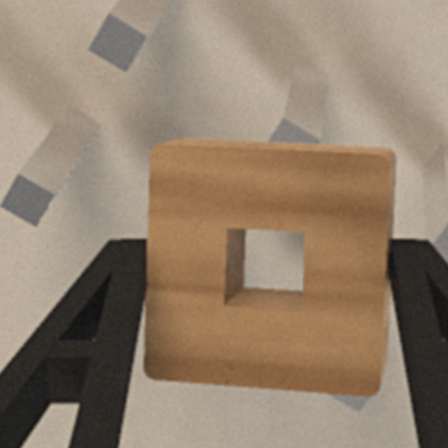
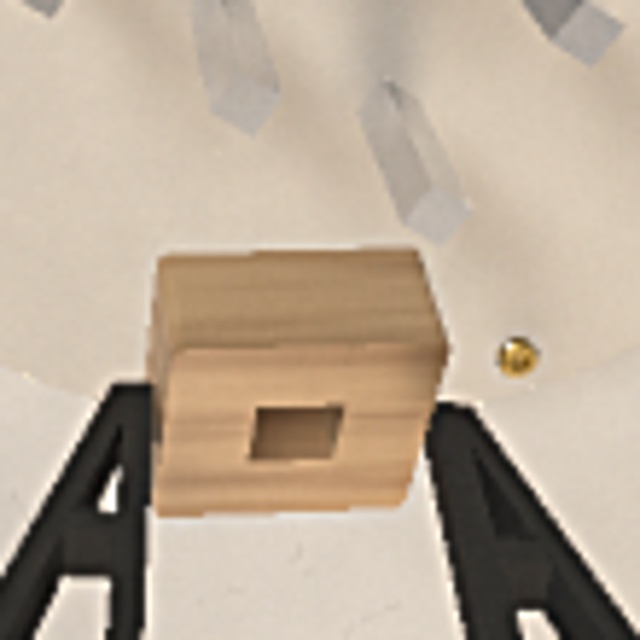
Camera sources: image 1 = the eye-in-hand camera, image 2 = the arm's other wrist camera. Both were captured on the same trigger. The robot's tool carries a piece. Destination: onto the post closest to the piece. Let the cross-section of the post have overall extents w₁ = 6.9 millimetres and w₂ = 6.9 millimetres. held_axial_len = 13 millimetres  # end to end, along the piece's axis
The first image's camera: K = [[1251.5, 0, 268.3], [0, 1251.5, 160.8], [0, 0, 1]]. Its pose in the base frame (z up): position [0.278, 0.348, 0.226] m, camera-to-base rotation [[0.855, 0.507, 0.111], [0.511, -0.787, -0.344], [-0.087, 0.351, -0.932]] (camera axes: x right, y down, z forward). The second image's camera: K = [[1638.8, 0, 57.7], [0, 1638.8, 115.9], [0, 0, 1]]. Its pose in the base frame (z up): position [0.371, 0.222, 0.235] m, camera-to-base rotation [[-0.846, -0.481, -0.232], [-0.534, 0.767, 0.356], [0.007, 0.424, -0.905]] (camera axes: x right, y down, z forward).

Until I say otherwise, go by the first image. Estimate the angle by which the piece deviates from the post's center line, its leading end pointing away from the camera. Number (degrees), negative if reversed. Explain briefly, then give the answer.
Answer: Leading end at [281, 253]
10 mm back along its center line: [268, 265]
If it were straight, that would be at [274, 290]
The difference has a component of 21.4 px towards the camera
At about 8.03 px/mm, that's 21.4 / 8.03 = 2.7 mm
Its rear end leans asin(2.7 / 10) = 16° that way, so its leading end points away from the camera
=> 16
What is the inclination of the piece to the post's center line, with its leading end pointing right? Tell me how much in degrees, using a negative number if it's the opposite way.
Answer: 7
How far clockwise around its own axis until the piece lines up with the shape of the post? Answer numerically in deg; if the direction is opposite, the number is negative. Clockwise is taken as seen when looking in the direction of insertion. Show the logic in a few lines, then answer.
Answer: Across its leading end, its midline runs from [172, 246] to [392, 260]
Matched to the post, that would run from [189, 191] to [373, 315]
So it's rolled about 31° counterclockwise
=> 31
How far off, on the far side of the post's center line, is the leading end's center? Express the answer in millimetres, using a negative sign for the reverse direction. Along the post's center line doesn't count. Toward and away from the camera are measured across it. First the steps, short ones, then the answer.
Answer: The first image: leading end at [281, 253], post at [290, 146]
The second image: leading end at [273, 336], post at [246, 104]
Let g be the gap along the axis, d the offset away from the first image's camera, and s the offset to the right in the first image
s ≈ 1.6 mm
In the first image it looks 12.8 mm out along the axis: 0.35 g + 0.94 d - 0.01 s = 12.8
In the second image it looks 24.1 mm out along the axis: 0.43 g - 0.8 d - 0.42 s = 24.1
Solving: g = 49.0 mm, d = -4.6 mm
=> -4.6
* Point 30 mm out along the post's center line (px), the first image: [274, 221]
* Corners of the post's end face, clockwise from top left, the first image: [283, 117], [320, 140], [297, 174], [260, 152]
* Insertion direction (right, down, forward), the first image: [0.09, -0.35, 0.93]
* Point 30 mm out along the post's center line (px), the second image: [276, 214]
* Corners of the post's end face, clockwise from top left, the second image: [240, 71], [283, 97], [253, 137], [210, 112]
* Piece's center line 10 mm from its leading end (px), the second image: [290, 413]
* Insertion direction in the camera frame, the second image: [-0.01, -0.42, 0.91]
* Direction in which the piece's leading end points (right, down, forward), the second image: [-0.07, -0.66, 0.74]
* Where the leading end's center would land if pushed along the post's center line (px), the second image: [226, 133]
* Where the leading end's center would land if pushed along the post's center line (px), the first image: [305, 121]
